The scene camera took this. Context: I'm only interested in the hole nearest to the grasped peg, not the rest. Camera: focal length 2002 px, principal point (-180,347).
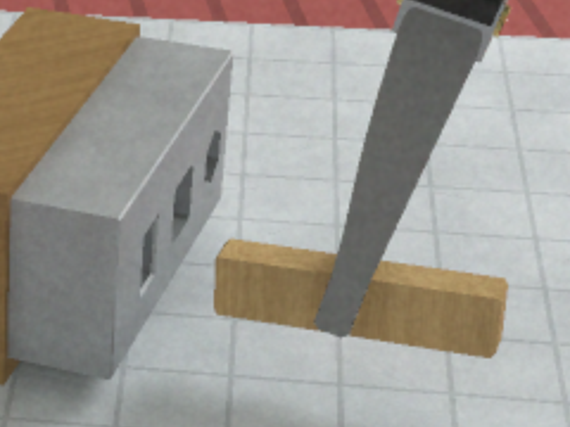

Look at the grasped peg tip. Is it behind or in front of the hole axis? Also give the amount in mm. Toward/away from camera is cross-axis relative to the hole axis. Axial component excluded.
Hard to tell from this view: probably between 8 mm in front and 5 mm behind. I'd look again from closer, or from another side.
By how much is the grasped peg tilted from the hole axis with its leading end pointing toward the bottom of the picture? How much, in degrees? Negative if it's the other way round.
2
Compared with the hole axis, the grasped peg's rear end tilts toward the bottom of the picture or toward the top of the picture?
Up
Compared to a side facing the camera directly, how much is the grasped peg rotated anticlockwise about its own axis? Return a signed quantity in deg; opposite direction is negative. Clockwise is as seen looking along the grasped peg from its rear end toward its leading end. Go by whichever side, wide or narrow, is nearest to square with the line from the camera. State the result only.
30
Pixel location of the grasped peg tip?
(219,275)
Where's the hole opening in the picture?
(149,256)
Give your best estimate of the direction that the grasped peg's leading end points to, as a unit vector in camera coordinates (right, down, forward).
[-0.90, -0.16, 0.40]
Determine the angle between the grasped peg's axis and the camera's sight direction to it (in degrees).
77°
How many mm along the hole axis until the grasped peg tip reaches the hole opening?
21 mm
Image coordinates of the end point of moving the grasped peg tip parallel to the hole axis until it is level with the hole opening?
(149,262)
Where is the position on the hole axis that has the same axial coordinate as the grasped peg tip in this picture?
(219,269)
